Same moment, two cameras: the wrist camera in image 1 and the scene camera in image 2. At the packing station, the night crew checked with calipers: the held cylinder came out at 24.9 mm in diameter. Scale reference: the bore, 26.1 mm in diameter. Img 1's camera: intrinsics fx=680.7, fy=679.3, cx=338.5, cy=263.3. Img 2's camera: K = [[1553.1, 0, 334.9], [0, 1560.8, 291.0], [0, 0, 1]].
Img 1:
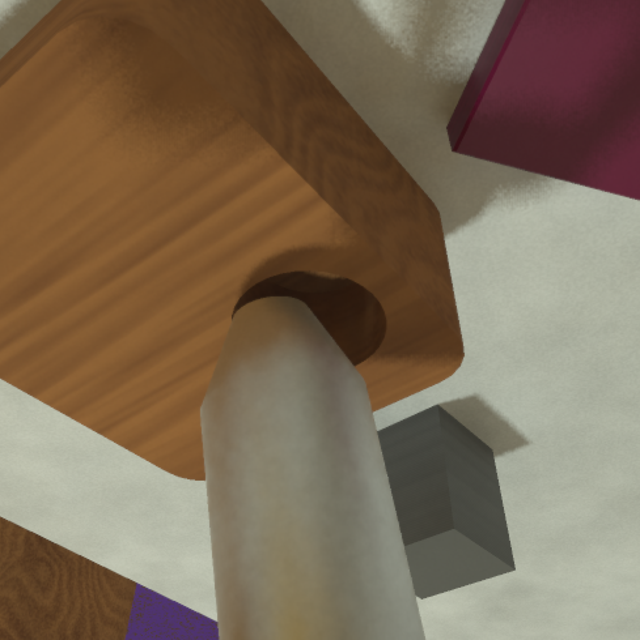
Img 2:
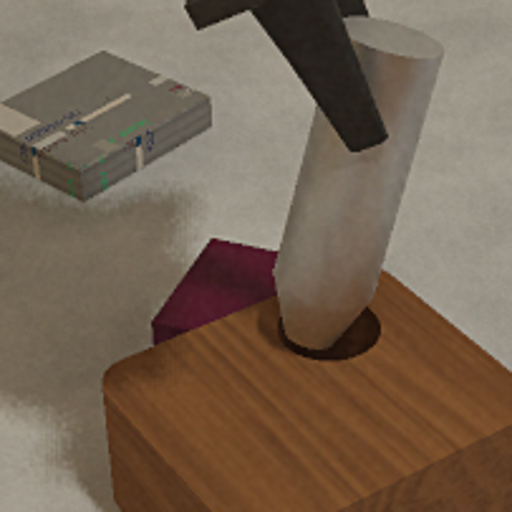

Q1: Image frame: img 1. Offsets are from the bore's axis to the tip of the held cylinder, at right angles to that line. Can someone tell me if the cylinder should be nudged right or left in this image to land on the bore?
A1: It should be nudged right.

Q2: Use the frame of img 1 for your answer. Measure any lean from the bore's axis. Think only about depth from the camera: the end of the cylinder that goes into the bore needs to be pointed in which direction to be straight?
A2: Away from the camera

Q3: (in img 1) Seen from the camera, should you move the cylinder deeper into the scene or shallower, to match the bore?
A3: Deeper

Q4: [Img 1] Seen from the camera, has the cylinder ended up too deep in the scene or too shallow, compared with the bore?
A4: Too shallow

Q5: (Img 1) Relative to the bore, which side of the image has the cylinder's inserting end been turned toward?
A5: Left

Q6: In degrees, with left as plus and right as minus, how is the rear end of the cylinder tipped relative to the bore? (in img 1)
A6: -12.1°
